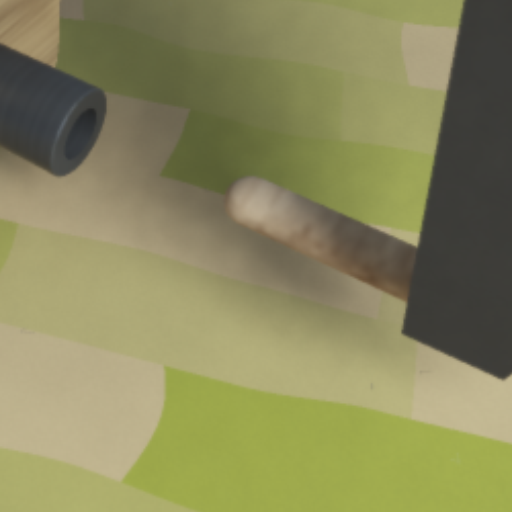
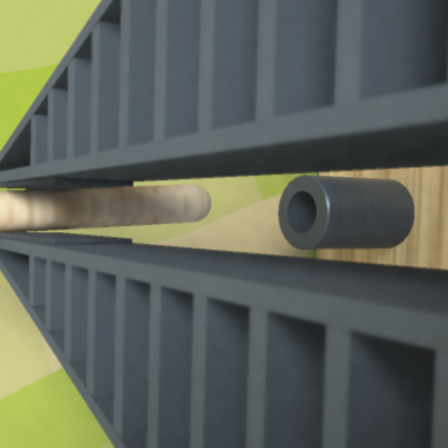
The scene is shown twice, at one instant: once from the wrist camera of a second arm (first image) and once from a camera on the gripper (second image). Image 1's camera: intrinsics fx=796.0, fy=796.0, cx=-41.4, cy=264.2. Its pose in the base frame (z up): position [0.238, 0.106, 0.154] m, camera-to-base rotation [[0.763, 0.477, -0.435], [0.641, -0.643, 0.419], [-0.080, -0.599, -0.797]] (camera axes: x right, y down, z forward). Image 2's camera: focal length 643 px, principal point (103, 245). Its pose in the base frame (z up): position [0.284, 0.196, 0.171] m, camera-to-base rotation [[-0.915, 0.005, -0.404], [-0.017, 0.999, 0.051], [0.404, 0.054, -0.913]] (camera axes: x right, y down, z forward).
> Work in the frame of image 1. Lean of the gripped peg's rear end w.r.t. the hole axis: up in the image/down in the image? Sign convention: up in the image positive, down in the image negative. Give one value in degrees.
+1.2

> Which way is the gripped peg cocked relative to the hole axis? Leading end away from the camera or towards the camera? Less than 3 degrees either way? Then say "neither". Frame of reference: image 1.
towards

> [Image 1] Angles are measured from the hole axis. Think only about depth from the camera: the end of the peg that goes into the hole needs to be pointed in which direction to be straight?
Away from the camera

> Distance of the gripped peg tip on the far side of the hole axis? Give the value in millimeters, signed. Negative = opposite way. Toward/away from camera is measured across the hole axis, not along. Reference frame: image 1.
-4.8

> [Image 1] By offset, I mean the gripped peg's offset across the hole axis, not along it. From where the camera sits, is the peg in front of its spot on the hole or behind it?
in front

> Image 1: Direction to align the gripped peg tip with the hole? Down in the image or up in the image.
down

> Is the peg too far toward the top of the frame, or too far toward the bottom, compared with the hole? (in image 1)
Too far toward the top
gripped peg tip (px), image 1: (227, 190)
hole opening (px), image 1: (80, 134)
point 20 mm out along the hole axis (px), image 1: (178, 181)
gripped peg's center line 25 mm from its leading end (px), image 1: (384, 262)
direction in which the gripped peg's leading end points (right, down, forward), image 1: [-0.80, -0.46, 0.38]
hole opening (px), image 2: (301, 212)
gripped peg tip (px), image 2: (208, 202)
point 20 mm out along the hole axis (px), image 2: (229, 210)
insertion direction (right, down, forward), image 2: [0.91, -0.01, 0.40]
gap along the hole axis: 29.0 mm
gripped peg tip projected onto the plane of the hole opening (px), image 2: (316, 205)
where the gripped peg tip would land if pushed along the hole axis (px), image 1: (76, 118)
